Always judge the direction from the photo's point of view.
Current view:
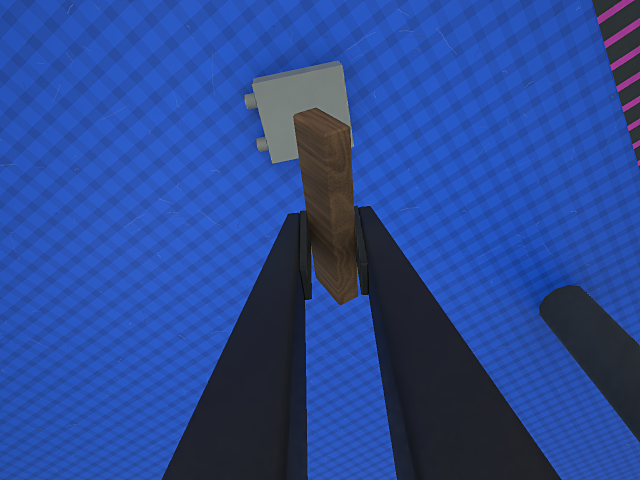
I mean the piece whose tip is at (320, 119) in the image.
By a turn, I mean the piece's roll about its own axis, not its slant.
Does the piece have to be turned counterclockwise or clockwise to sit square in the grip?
clockwise
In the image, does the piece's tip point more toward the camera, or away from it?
toward
